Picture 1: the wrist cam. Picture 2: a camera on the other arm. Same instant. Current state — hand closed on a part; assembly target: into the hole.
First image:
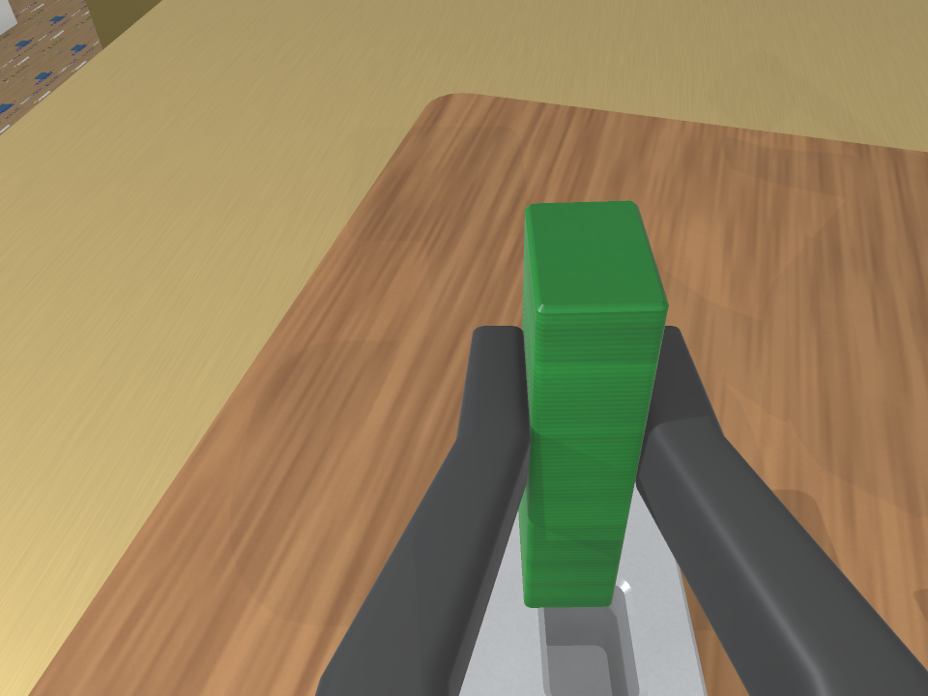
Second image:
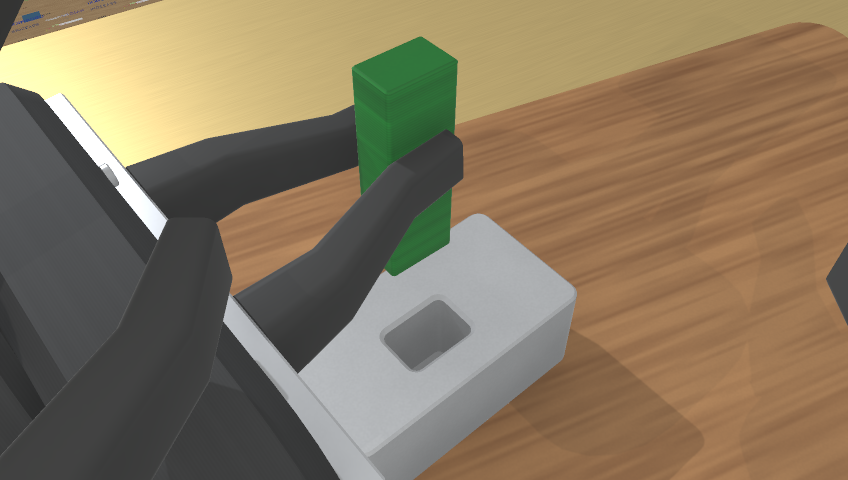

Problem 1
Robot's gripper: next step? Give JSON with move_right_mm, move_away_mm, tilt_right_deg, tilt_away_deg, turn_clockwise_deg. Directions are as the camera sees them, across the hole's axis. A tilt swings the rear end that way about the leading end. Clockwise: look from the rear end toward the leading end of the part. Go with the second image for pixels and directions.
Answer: {"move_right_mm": 4.5, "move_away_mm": -6.0, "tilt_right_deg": -2, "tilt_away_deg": -3, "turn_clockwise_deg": 0}
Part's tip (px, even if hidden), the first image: (562, 551)
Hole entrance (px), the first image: (589, 637)
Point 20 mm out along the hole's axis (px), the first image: (602, 585)
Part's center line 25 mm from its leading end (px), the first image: (572, 445)
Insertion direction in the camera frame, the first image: [0.01, 0.70, 0.71]
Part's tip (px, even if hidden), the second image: (407, 246)
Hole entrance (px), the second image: (427, 331)
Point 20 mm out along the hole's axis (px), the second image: (426, 289)
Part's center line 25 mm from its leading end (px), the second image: (406, 175)
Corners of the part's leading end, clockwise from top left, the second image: (366, 250), (420, 219), (448, 243), (393, 276)
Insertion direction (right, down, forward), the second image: [0.02, 0.65, 0.76]
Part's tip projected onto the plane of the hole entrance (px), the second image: (411, 315)
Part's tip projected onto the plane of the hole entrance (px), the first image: (548, 637)

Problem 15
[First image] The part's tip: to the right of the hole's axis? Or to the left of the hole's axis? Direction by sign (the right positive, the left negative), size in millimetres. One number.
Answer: -7.2

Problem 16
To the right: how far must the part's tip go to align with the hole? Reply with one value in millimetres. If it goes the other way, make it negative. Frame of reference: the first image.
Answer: 7.2
